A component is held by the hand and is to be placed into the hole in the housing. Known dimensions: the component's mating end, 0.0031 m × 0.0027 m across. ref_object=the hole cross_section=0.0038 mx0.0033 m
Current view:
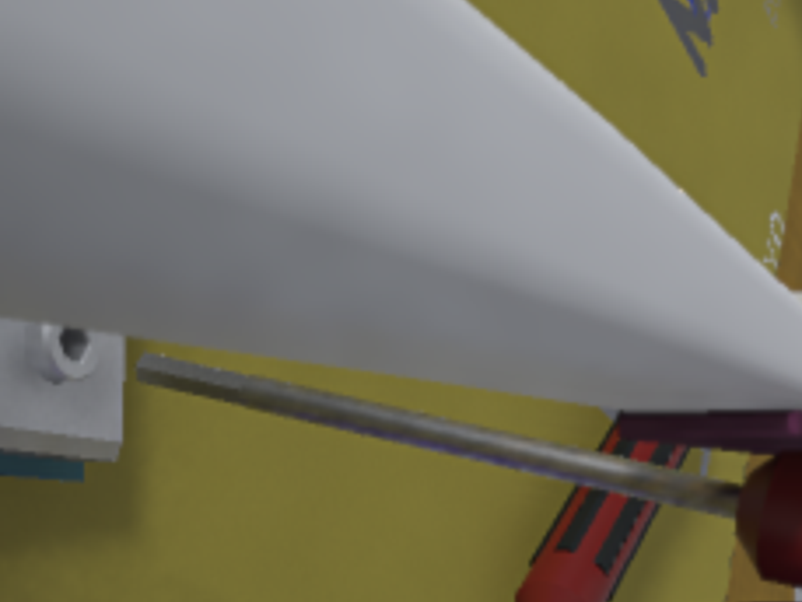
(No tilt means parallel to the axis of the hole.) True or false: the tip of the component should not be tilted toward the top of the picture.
True

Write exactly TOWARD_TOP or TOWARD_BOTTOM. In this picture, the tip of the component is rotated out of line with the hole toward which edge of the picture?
TOWARD_TOP

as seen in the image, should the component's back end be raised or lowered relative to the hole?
it should be raised.

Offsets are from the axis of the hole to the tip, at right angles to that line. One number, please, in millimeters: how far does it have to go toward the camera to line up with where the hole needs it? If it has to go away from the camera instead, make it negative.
-1 mm

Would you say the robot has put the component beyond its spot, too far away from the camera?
No

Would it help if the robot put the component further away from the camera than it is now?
Yes

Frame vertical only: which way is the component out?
Toward the bottom

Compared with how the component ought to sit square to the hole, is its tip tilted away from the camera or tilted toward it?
Away from the camera
